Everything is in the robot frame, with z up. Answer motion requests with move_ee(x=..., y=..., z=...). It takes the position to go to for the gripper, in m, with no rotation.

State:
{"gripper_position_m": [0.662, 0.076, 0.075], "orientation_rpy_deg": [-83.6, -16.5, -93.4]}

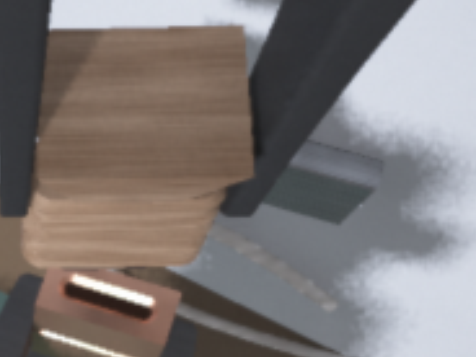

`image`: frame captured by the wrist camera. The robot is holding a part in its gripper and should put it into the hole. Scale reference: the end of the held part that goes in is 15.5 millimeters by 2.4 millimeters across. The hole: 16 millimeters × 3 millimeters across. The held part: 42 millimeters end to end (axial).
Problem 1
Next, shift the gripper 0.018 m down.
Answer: move_ee(x=0.662, y=0.076, z=0.057)
